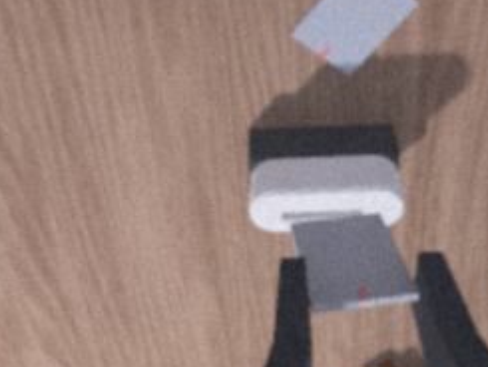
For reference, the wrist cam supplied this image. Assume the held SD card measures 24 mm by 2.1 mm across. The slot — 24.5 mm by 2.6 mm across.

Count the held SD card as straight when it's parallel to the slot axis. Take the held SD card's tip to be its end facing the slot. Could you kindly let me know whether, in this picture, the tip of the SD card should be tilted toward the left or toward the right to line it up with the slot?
The tip should be tilted toward the right.
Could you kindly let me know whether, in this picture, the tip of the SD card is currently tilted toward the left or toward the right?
The tip is tilted toward the left.
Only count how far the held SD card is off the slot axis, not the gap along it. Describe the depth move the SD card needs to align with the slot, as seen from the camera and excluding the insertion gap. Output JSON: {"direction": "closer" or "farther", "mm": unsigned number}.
{"direction": "farther", "mm": 19.8}
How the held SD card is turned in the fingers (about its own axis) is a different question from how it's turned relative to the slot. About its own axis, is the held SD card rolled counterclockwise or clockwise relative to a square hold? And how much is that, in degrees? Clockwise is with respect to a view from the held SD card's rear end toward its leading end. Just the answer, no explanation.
0.5° counterclockwise
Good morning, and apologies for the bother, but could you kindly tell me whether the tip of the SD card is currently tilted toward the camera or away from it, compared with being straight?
Away
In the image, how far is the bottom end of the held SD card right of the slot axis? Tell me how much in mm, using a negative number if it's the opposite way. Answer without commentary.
3.2
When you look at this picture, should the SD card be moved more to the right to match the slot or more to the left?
left
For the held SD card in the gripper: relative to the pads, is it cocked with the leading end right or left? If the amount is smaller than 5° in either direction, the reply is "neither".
Left
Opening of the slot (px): [322, 215]
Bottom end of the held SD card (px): [334, 220]
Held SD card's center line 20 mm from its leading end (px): [353, 268]
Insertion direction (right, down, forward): [-0.03, -0.56, 0.83]
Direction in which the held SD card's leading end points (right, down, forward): [-0.15, -0.43, 0.89]
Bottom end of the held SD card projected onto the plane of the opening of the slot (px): [327, 163]
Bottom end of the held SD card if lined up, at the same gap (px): [329, 274]
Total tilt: 10.8°
